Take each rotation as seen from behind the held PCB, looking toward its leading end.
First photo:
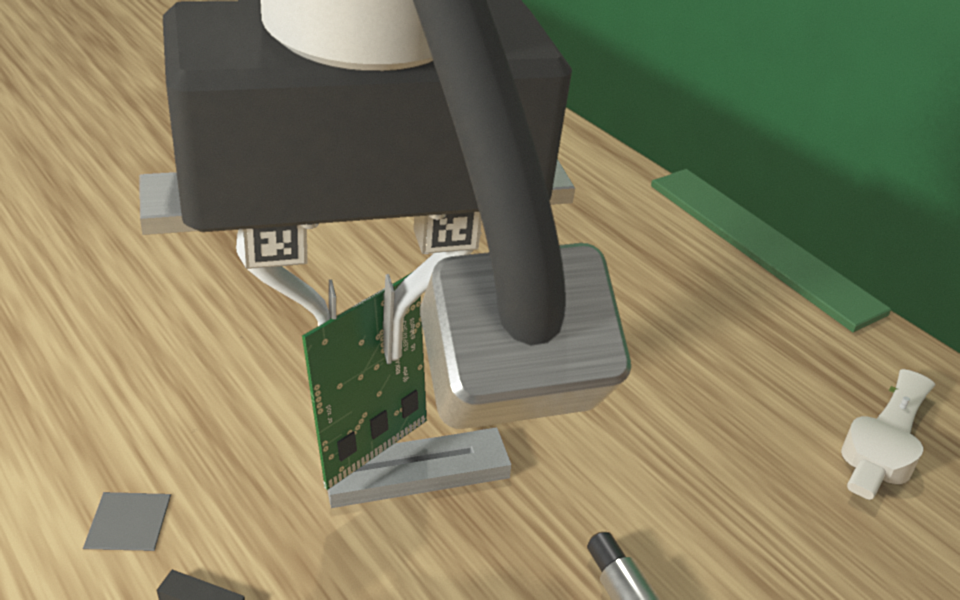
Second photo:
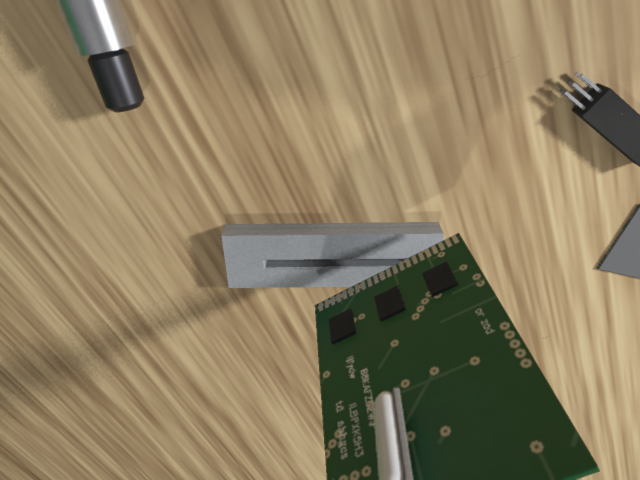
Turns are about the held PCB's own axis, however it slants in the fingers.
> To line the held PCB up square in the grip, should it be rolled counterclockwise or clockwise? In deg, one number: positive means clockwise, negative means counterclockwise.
30.4

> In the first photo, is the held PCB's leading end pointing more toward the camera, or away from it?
away

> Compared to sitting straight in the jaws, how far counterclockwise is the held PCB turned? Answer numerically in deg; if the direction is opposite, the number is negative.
30.4
